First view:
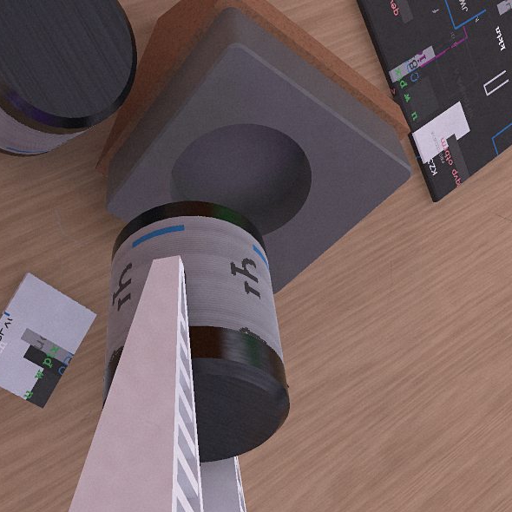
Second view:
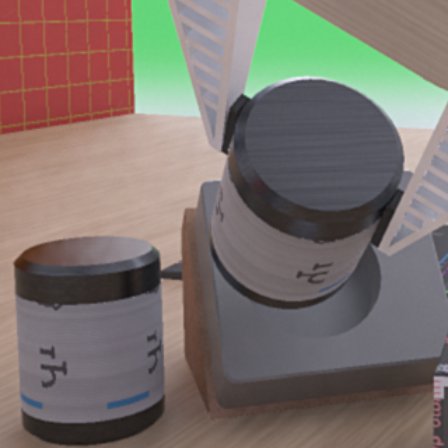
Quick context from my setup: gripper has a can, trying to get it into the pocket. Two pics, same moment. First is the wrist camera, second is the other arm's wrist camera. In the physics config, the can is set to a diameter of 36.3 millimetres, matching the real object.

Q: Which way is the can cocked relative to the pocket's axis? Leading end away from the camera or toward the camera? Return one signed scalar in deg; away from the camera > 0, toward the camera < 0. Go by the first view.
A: -1
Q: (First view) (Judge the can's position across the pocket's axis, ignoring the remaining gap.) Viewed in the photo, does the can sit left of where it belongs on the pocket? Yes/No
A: Yes
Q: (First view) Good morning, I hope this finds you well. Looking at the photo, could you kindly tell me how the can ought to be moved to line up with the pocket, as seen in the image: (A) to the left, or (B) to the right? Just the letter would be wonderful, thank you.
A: B
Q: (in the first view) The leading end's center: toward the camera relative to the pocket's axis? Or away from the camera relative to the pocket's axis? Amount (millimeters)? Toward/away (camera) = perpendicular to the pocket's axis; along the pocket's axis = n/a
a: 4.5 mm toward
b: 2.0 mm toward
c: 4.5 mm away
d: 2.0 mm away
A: a
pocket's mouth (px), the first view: (240, 186)
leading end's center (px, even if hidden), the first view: (188, 255)
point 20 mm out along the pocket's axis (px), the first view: (246, 235)
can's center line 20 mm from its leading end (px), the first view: (192, 319)
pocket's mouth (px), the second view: (312, 271)
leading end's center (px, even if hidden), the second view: (283, 243)
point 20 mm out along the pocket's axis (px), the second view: (326, 236)
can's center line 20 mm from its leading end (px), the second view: (298, 203)
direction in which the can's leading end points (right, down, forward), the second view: [-0.27, 0.52, 0.81]
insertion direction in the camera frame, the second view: [-0.25, 0.54, 0.81]
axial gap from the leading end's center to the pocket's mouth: 30.3 mm
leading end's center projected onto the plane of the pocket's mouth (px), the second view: (265, 296)
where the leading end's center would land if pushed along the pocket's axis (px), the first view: (185, 178)
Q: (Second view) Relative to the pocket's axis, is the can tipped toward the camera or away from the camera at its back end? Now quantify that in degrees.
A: 0°
